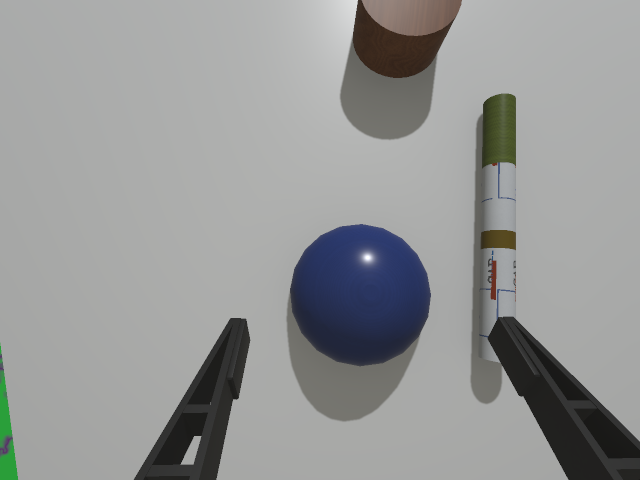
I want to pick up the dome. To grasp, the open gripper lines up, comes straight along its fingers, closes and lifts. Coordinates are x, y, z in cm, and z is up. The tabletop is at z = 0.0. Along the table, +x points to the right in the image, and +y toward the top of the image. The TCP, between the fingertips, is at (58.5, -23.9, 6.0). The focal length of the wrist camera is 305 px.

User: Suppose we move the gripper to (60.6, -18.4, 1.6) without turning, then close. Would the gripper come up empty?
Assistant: Yes

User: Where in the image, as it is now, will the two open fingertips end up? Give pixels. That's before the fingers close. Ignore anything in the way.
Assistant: (312, 205) and (471, 205)

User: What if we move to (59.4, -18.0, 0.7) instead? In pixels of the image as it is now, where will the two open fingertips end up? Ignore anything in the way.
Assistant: (290, 203) and (441, 203)
